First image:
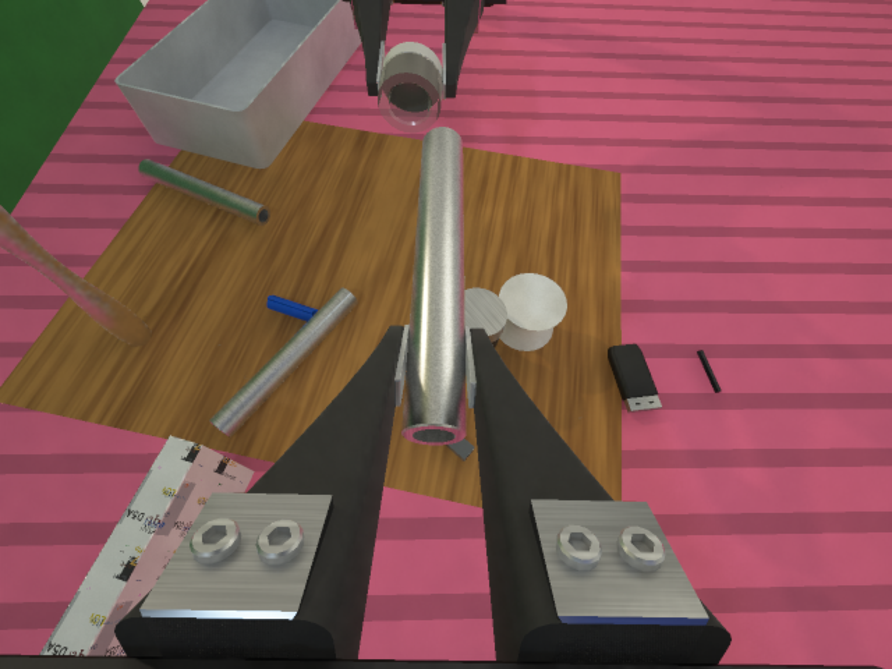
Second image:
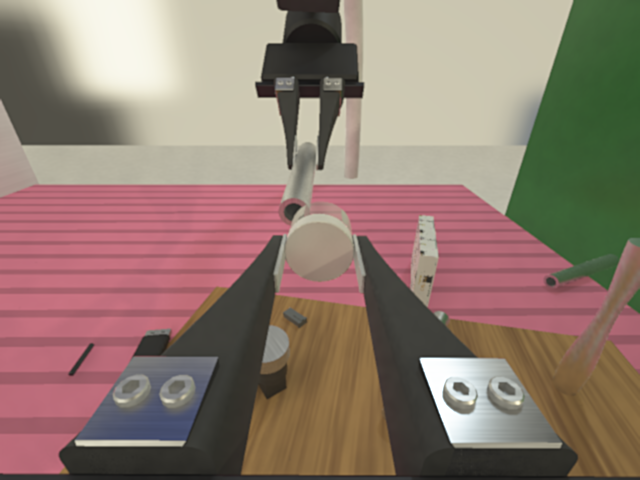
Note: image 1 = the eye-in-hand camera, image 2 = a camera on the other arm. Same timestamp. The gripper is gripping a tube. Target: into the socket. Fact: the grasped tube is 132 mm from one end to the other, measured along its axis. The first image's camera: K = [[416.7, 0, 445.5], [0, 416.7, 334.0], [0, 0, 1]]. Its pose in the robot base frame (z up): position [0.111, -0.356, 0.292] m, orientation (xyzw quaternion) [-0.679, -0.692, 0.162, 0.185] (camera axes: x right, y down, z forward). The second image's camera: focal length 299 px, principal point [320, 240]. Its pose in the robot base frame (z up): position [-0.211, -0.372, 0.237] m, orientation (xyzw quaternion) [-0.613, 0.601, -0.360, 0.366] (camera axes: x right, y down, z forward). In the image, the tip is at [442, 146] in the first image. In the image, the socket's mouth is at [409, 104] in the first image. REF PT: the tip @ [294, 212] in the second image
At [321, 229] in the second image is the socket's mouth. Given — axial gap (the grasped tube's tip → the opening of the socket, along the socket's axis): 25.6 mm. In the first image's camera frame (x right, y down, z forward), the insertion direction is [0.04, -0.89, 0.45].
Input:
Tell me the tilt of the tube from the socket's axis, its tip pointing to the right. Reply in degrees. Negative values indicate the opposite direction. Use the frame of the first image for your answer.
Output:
-1
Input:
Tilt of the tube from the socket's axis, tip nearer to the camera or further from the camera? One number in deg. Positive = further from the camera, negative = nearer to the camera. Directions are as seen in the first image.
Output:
5
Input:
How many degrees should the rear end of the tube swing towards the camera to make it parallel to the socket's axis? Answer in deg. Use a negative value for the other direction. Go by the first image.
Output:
-5
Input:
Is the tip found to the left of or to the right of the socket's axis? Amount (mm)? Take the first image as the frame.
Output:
17 mm right
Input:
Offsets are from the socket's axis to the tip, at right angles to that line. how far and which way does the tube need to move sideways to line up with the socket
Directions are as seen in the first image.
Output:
17 mm left
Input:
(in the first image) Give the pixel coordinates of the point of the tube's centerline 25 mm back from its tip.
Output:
[441, 183]
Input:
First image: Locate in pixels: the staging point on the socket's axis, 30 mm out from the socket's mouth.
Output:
[404, 148]
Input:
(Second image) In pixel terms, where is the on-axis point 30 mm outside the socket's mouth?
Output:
[323, 208]
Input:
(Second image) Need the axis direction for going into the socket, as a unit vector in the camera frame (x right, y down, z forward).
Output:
[-0.04, 0.45, -0.89]
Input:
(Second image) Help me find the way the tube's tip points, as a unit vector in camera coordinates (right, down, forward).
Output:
[-0.03, 0.52, -0.85]
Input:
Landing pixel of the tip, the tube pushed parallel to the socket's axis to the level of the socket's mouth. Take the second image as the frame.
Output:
[288, 231]
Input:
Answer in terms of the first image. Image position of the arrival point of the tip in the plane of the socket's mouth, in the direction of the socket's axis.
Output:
[444, 109]
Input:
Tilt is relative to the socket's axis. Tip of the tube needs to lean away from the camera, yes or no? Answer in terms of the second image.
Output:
No
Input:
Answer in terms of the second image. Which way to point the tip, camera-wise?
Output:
Toward the camera.
